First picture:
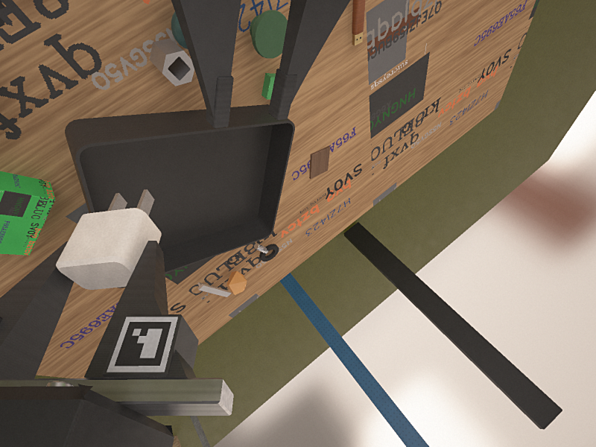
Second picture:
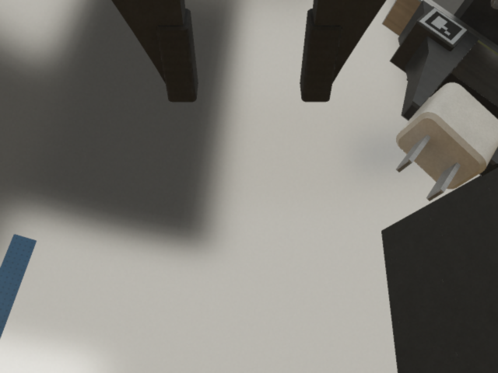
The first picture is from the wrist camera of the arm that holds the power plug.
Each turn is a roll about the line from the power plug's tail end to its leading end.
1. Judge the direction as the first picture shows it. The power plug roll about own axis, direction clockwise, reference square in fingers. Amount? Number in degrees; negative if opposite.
-8
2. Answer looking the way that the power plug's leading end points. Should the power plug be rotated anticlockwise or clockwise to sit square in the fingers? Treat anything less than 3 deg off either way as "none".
clockwise
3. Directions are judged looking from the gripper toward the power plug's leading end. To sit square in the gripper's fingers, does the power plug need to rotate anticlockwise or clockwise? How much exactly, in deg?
8 deg clockwise
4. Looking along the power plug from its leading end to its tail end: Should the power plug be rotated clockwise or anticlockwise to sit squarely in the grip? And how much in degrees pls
8 deg anticlockwise
